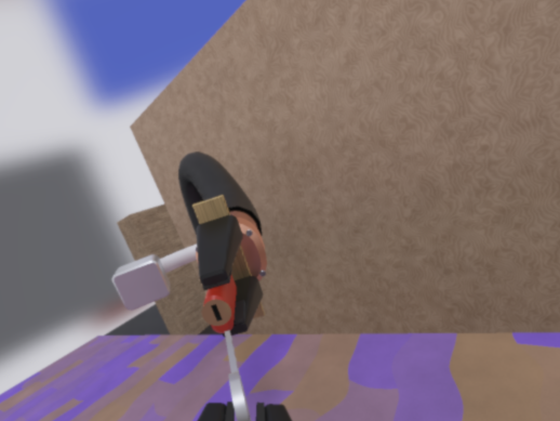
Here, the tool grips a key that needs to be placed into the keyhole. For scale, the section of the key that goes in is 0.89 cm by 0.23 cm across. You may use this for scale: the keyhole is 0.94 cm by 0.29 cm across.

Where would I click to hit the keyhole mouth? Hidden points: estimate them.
(216, 312)
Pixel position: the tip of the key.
(228, 336)
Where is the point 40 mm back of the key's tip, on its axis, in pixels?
(240, 399)
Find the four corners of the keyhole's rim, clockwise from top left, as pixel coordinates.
(210, 305), (216, 304), (222, 319), (217, 321)
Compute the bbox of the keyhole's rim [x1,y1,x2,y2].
[210, 304, 222, 321]
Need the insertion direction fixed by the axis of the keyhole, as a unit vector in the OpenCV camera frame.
[-0.01, -0.29, 0.96]
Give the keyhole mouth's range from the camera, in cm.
14.9 cm
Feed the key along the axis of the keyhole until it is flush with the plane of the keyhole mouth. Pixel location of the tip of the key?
(230, 321)
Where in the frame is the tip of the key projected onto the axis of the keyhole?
(213, 326)
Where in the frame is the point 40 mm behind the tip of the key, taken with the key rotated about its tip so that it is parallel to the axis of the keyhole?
(220, 408)
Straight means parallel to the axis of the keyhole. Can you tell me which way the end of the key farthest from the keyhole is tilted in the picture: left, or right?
Right
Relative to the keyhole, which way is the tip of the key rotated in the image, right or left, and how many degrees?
Left, 9 degrees
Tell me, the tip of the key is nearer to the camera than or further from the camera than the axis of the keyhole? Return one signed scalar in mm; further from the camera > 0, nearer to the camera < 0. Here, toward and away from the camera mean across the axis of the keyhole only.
3.9
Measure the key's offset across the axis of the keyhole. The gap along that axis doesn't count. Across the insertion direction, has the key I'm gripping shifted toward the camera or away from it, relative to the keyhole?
It has shifted away from the camera.
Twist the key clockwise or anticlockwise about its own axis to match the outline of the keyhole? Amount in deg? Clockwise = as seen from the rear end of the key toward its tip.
Anticlockwise, 6 degrees
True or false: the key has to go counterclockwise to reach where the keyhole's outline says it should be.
True.
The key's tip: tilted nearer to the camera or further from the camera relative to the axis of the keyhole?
Further
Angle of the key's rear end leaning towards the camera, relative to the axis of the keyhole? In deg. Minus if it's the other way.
6
